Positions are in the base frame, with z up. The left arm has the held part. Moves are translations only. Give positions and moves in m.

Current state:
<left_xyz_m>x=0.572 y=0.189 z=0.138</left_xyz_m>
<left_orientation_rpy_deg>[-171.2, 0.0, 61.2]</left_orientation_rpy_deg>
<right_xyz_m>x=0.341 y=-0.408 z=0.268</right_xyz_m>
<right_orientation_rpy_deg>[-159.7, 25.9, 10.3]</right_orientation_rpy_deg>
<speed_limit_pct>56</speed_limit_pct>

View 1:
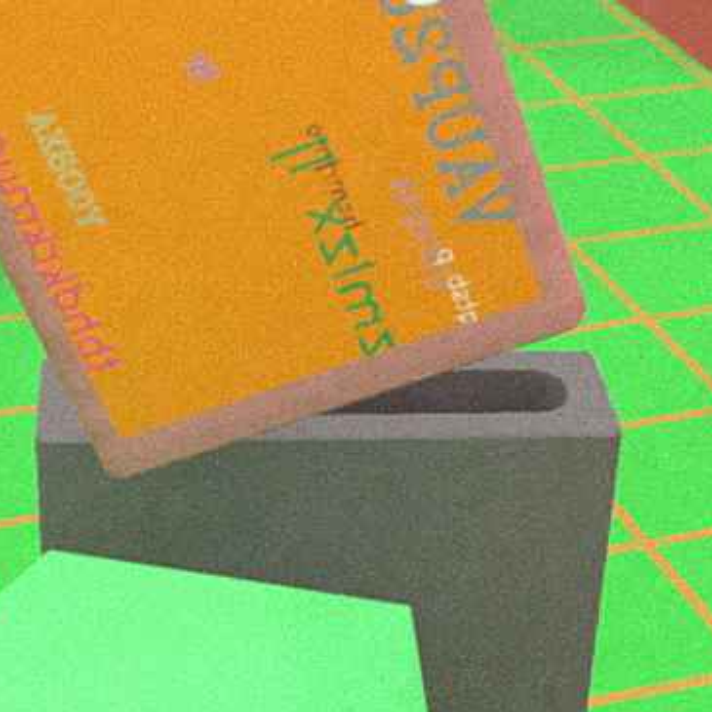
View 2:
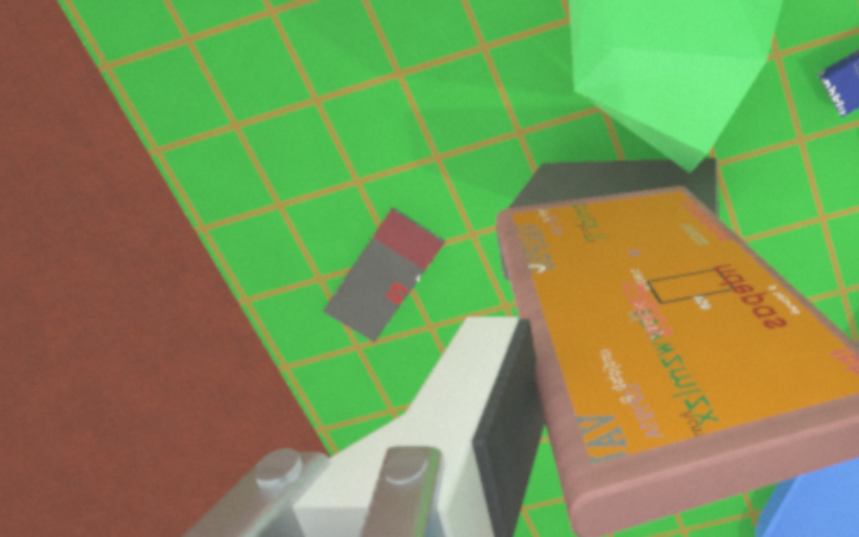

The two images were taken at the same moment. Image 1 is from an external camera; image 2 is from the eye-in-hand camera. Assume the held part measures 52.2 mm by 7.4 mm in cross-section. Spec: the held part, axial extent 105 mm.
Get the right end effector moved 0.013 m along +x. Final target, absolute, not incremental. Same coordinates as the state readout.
x=0.354 y=-0.408 z=0.268
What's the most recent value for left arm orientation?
[-171.2, 0.0, 61.2]
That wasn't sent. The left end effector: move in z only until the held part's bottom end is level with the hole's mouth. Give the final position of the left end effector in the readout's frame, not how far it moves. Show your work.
Now at x=0.572 y=0.189 z=0.138
Move by x=0.000 y=0.000 z=-0.010
x: 0.572 + 0.000 = 0.572
y: 0.189 + 0.000 = 0.189
z: 0.138 - 0.010 = 0.128
=> x=0.572 y=0.189 z=0.128
